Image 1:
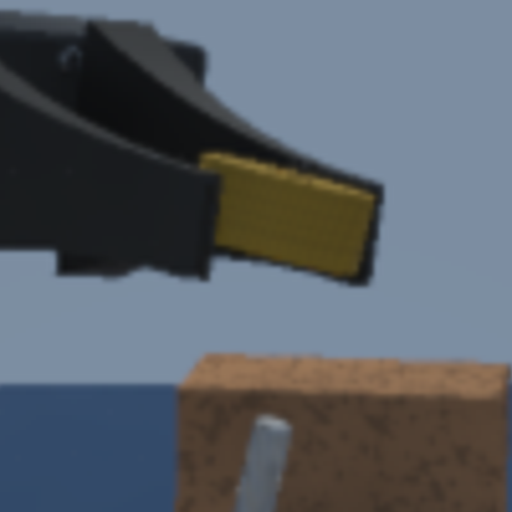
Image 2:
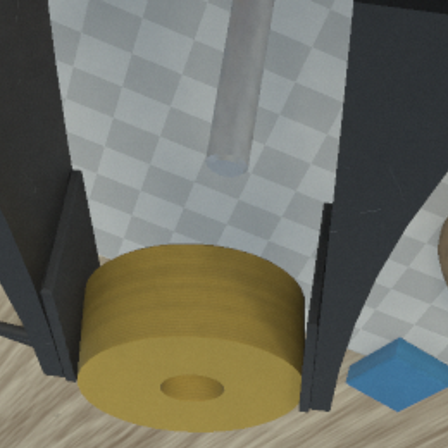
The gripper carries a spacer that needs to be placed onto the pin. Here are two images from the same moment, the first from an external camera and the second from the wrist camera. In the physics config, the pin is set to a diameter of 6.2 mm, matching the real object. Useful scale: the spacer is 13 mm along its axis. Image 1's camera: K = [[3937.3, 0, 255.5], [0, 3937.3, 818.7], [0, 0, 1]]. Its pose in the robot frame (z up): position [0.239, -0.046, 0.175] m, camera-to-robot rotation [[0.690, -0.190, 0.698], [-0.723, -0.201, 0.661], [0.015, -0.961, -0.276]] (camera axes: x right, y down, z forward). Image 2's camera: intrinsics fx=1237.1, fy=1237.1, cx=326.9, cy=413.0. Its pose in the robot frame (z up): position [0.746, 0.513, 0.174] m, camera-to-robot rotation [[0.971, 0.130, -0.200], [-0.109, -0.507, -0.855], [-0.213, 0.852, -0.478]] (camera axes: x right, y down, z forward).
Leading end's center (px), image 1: (270,252)
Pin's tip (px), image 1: (273,423)
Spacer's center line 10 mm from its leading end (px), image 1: (285,191)
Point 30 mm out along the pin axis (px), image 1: (315,243)
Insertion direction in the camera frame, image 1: [-0.22, 0.90, 0.37]
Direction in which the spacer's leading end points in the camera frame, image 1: [-0.25, 0.95, 0.20]
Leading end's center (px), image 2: (195,299)
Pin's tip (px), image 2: (226,168)
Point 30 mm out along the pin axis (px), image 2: (194,365)
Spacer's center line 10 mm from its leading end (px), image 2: (193,369)
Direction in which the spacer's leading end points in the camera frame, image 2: [-0.01, -0.92, 0.40]
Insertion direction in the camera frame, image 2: [0.12, -0.95, 0.29]
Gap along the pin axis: 25 mm
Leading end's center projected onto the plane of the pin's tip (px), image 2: (223,130)
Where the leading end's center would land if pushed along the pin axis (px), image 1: (236,399)
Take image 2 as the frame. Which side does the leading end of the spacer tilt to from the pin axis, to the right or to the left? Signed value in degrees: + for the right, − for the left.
-6.2
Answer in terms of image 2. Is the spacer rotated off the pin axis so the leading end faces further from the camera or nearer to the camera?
Further
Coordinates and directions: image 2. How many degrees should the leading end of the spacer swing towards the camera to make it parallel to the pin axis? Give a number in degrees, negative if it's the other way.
+7.7
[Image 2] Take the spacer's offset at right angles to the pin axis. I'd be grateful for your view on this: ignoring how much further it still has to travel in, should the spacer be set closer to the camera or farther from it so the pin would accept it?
farther
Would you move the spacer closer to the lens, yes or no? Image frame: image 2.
No
